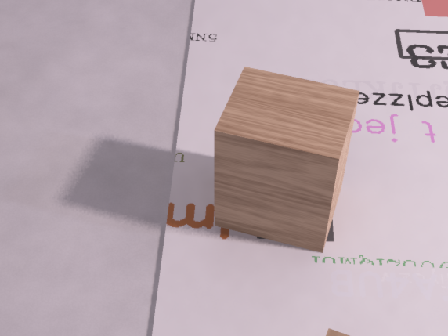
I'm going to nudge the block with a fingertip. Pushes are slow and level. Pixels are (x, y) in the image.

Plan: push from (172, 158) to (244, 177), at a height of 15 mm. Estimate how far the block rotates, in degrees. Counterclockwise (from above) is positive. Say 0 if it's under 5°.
0
